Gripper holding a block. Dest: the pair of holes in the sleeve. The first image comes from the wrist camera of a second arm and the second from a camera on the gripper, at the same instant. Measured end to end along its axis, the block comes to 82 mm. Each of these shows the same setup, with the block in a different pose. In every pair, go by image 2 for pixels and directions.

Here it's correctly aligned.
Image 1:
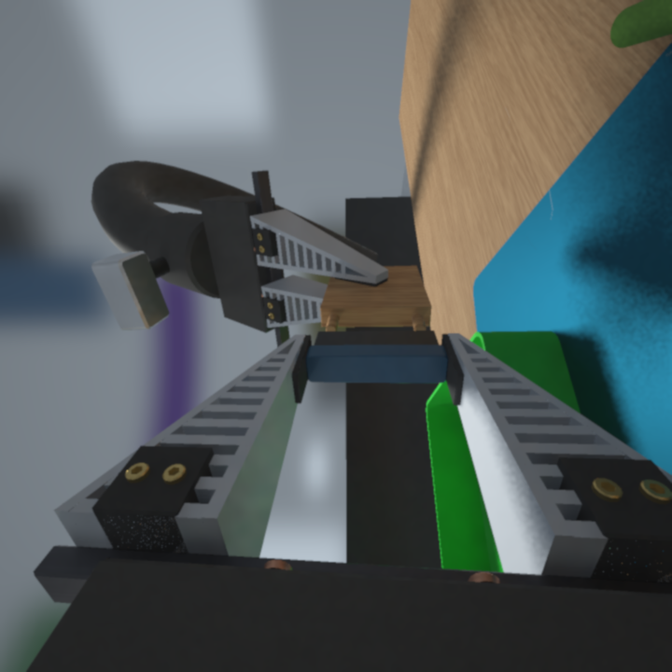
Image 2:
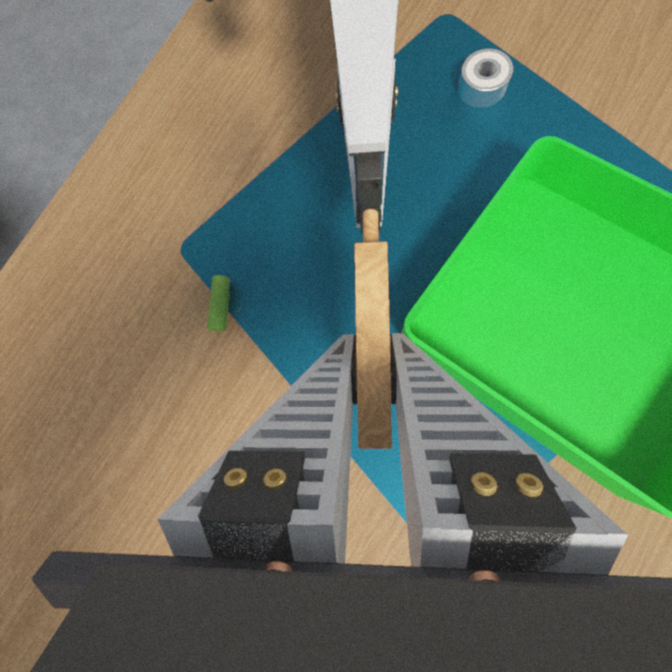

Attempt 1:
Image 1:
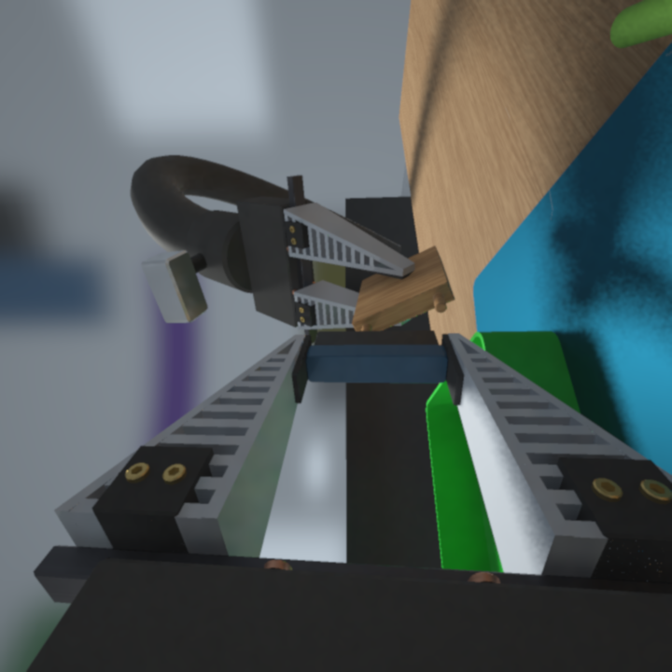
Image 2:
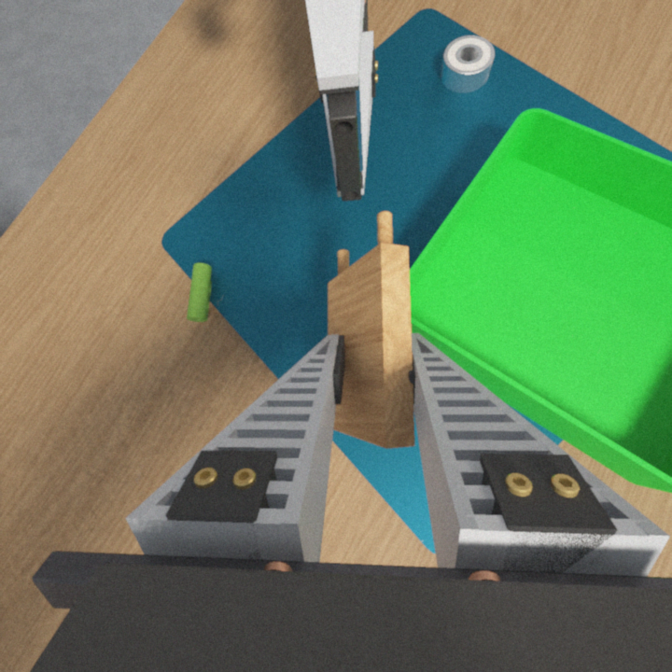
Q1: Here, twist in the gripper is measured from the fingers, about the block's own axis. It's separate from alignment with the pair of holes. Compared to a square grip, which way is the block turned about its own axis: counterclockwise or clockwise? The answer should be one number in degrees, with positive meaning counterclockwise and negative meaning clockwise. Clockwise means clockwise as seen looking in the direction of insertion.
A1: -27

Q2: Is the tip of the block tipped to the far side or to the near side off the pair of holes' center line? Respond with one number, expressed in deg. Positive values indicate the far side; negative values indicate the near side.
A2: -4

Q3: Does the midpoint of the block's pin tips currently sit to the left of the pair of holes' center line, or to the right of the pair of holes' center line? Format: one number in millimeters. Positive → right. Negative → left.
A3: 4

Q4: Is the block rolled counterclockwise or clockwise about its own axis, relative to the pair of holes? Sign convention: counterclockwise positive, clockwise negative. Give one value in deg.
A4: -27

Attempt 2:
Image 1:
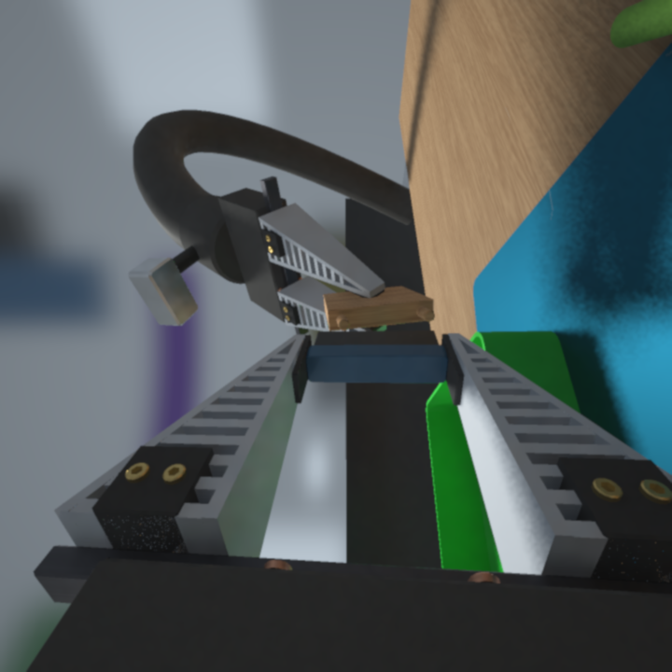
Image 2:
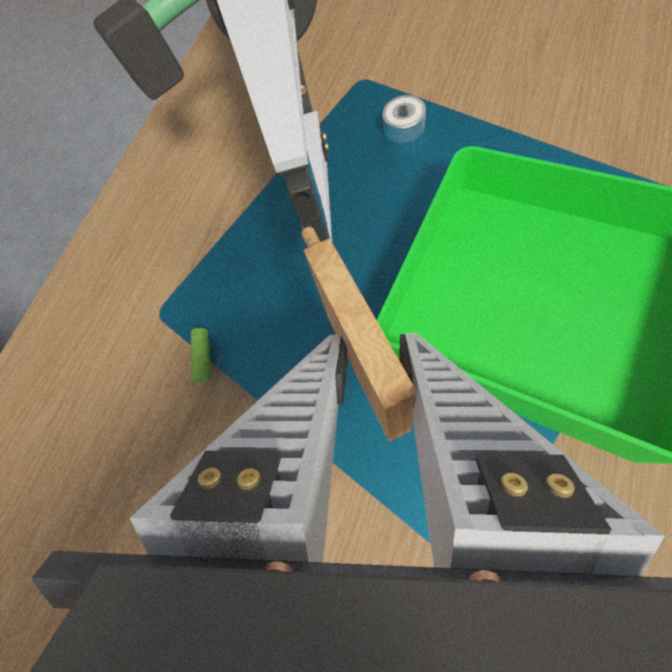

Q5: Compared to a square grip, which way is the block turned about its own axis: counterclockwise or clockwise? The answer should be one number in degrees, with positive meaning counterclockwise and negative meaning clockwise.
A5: 4

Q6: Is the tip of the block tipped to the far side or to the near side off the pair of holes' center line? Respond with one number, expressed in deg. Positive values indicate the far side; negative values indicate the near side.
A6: 11

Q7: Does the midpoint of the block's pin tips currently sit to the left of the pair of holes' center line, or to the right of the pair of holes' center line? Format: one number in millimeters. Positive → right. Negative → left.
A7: -1

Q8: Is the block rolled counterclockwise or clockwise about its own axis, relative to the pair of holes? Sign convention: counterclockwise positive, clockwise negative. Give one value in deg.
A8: -2

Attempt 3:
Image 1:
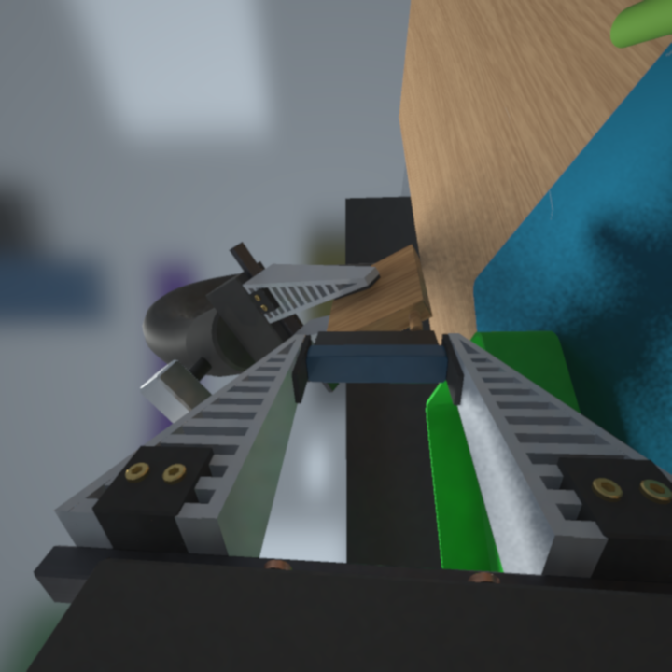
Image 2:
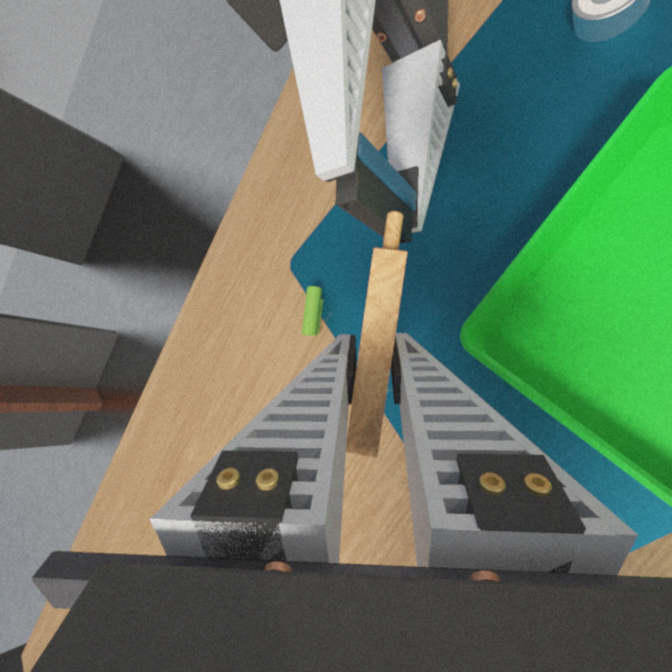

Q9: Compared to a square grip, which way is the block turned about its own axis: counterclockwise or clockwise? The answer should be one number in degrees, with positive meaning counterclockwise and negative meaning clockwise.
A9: 1

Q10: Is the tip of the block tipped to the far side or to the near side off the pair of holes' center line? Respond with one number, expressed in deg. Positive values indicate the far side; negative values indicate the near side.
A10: -4

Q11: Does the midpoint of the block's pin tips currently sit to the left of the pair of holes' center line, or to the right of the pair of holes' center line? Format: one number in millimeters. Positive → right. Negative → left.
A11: 6

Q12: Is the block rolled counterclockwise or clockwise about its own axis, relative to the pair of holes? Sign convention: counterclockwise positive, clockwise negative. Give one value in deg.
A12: -29

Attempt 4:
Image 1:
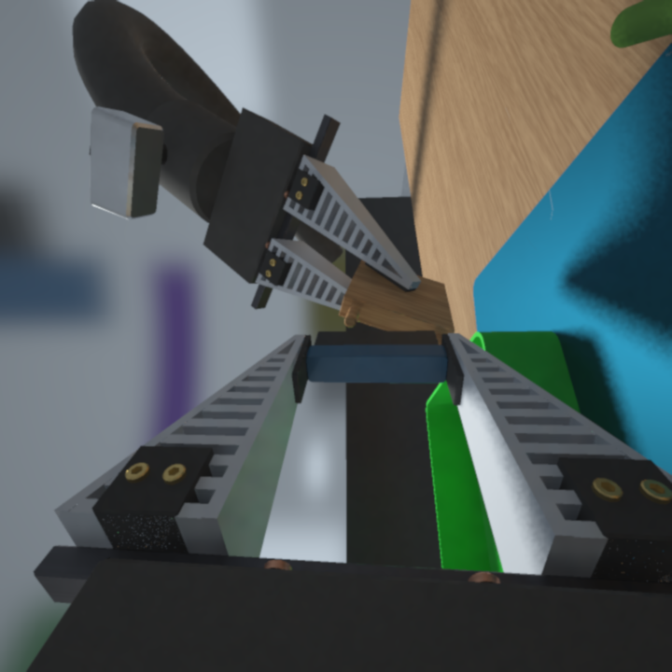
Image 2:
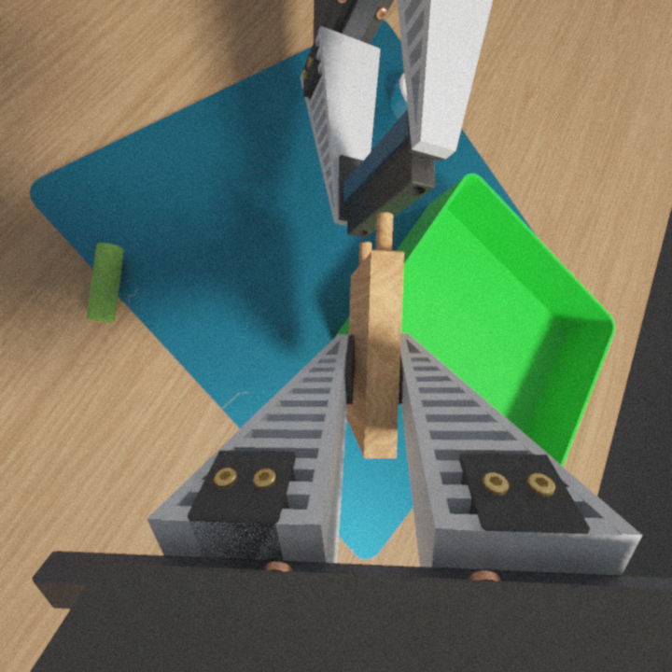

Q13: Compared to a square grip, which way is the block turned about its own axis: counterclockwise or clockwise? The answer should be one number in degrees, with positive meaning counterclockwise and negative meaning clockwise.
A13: -10

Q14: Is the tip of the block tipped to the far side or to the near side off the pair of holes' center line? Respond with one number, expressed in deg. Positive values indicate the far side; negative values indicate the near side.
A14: -5

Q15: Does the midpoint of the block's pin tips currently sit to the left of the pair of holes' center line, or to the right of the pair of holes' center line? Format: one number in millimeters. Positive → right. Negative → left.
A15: -4

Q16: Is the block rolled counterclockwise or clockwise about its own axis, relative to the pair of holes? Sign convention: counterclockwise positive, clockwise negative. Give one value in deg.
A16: 18
